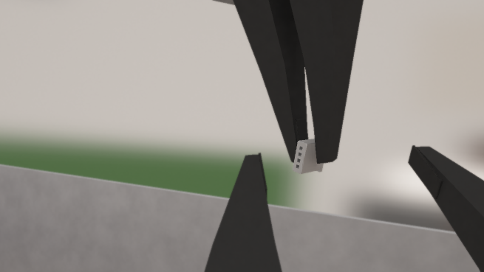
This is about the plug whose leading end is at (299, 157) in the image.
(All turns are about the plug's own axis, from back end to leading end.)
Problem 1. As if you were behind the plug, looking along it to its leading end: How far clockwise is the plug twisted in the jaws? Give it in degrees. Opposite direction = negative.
-20

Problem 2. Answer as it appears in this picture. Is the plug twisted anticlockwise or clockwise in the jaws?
clockwise

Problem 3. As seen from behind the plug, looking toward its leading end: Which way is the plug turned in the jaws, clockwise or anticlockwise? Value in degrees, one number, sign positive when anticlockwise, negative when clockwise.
20
